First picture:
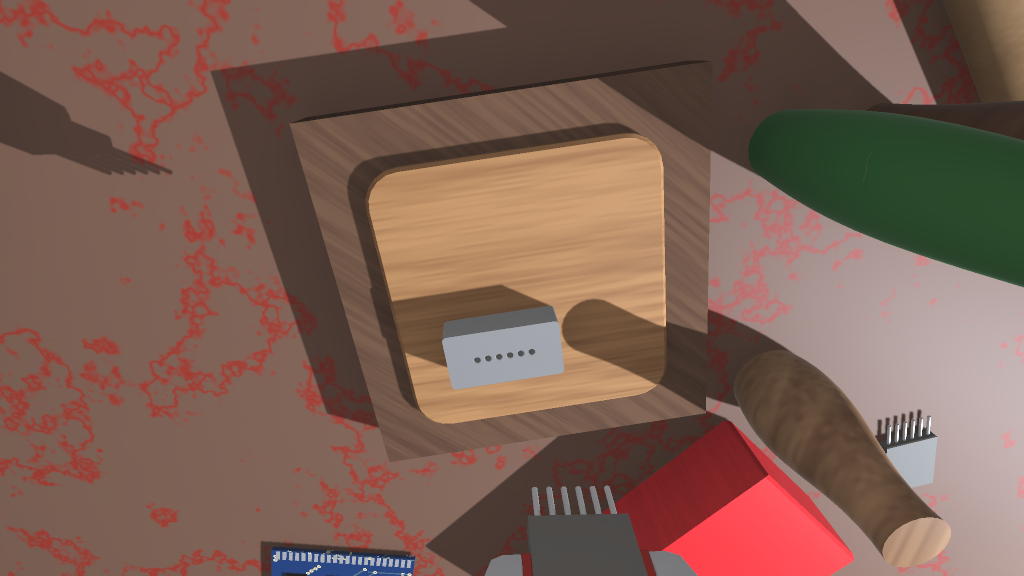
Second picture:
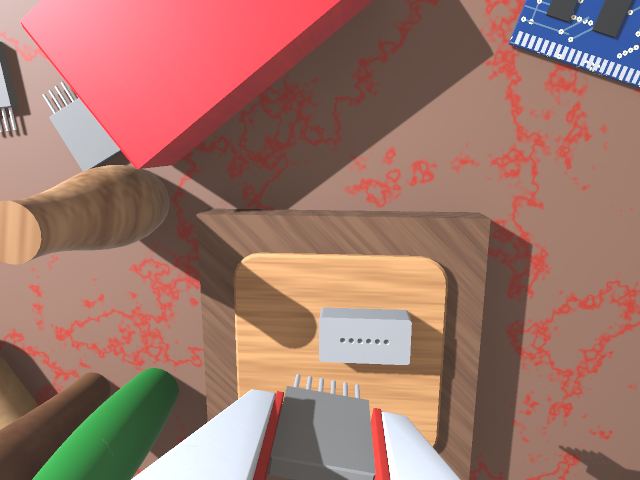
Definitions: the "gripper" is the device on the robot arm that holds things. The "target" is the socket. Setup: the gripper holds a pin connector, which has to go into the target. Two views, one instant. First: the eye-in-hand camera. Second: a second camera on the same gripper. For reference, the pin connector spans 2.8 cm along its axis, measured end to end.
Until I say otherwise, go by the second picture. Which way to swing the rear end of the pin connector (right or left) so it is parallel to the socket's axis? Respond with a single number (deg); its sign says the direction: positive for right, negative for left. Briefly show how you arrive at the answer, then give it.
Tip at (327, 381)
20 mm back along its center line: (323, 442)
If it were straight, that would be at (320, 441)
The difference has a component of 2.8 px right
At about 5.89 px/mm, that's 2.8 / 5.89 = 0.5 mm
Its rear end leans asin(0.5 / 20) = 1° that way, so its tip points left
Final answer: -1
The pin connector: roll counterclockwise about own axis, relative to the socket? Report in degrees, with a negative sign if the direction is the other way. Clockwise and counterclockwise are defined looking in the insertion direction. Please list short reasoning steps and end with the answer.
Across its tip, its midline runs from (296, 375) to (358, 386)
Matched to the socket, that would run from (296, 380) to (359, 382)
So it's rolled about 9° clockwise
Final answer: -9
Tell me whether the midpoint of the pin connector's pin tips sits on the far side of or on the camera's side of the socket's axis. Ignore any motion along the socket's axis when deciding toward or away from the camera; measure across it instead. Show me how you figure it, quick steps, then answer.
The second picture: tip at (327, 381), socket at (364, 341)
The first picture: tip at (570, 488), socket at (504, 356)
Let g be the gap along the axis, d the offset away from the second picture's camera, and s the offset to the right in the second picture
s ≈ -8.8 mm
In the second picture it looks 8.0 mm out along the axis: 0.42 g + 0.91 d + 0.07 s = 8.0
In the first picture it looks 24.0 mm out along the axis: 0.52 g - 0.85 d + 0.03 s = 24.0
Solving: g = 35.4 mm, d = -6.9 mm
Final answer: Camera's side
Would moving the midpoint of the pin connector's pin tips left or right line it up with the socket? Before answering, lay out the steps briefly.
Tip at (327, 381), socket at (364, 341)
Gap along the axis ≈ 35.7 mm
Pushed straight in, it lands at (335, 318)
Its miss has a component of 30.1 px left
Scale that way ≈ 3.44 px/mm
Offset = 30.1 / 3.44 = 8.8 mm
Final answer: Right
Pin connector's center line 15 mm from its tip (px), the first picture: (585, 563)
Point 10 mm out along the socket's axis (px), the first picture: (507, 380)
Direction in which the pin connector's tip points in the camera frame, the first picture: [-0.05, -0.40, 0.92]
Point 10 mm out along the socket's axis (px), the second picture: (365, 357)
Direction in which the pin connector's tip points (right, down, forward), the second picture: [0.05, -0.21, 0.98]
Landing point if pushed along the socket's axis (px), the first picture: (544, 375)
